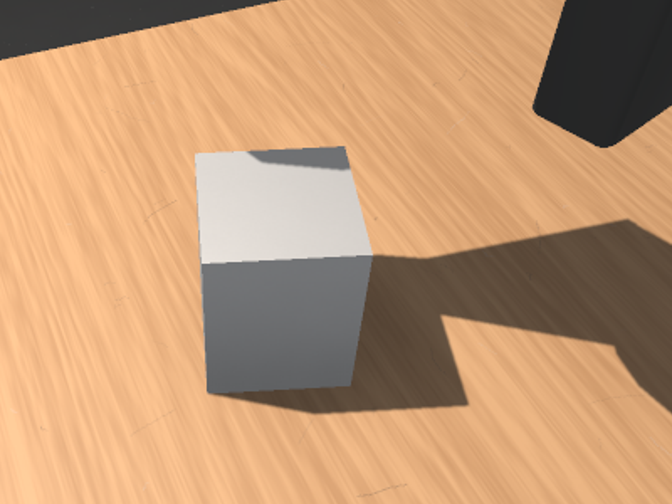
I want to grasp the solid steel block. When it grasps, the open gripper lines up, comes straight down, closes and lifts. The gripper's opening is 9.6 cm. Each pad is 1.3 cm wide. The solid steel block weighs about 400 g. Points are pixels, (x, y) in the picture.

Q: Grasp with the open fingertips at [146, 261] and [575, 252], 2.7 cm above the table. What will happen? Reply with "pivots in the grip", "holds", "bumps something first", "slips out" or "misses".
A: holds
